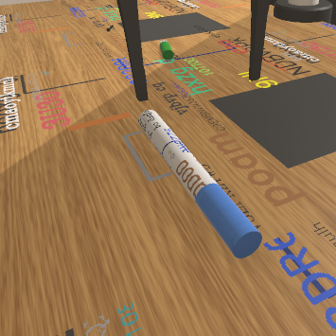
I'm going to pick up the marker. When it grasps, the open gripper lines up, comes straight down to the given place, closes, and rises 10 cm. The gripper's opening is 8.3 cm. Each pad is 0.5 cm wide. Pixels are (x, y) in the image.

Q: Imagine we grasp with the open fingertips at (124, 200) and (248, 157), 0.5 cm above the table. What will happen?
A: It's held firmly, and lifts cleanly.
